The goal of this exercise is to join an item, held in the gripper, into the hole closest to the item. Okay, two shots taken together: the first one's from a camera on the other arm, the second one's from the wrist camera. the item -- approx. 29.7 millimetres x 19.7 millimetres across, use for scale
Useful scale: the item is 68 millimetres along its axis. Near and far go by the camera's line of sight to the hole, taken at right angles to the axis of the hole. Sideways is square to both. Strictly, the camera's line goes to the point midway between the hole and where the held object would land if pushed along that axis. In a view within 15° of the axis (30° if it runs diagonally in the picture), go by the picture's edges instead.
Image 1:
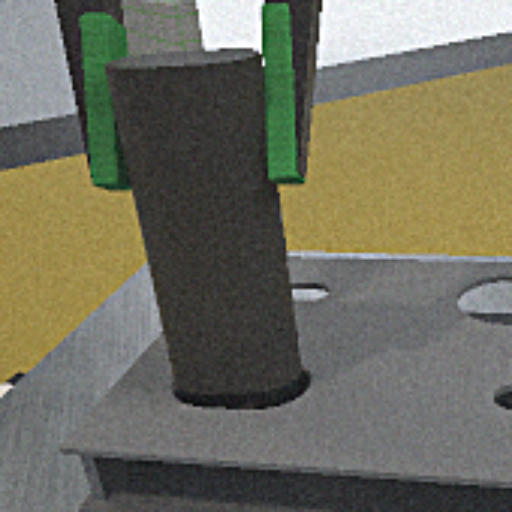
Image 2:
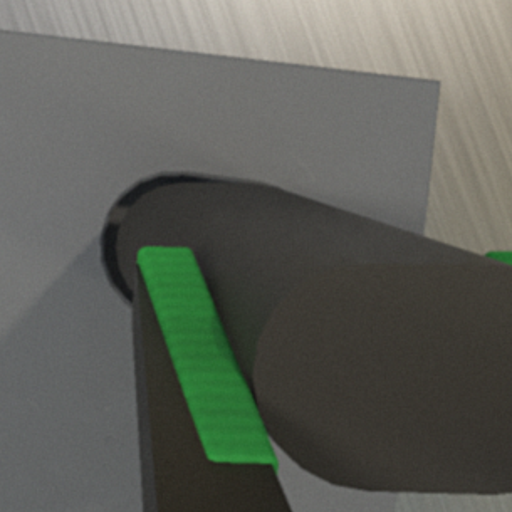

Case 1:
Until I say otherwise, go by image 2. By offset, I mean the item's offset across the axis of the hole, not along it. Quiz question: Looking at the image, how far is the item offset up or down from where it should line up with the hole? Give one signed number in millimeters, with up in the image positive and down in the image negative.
+1 mm
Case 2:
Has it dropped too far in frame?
No
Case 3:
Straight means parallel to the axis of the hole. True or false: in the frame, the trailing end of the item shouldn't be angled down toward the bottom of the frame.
True
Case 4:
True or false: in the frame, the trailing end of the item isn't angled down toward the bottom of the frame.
False
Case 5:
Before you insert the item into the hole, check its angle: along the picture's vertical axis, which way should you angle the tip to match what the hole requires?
Down
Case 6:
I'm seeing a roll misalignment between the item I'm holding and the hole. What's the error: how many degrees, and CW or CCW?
7° CCW
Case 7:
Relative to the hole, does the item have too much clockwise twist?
No.
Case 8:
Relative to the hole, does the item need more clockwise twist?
Yes.
